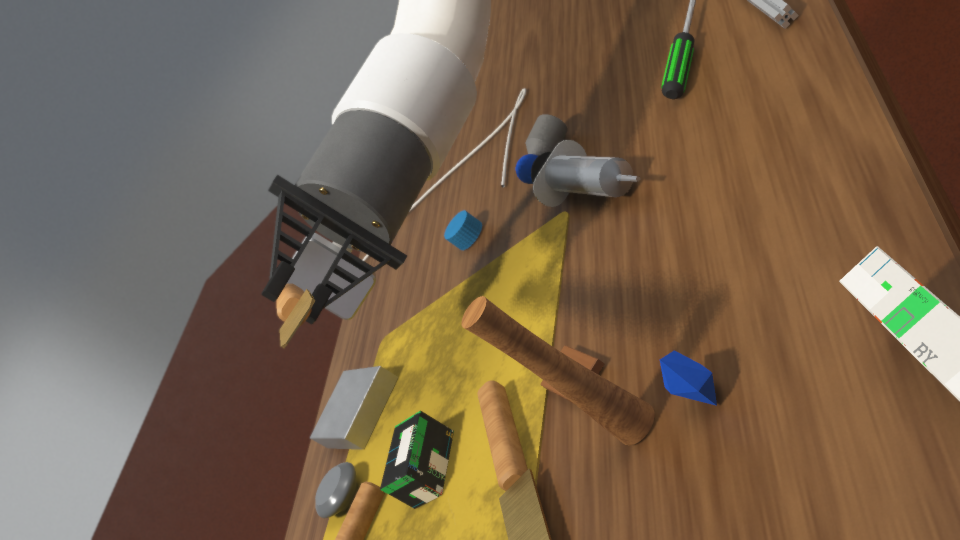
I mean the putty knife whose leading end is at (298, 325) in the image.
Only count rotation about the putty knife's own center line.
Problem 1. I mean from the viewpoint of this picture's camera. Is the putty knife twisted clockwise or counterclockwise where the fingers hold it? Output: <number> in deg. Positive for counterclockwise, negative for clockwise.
-1
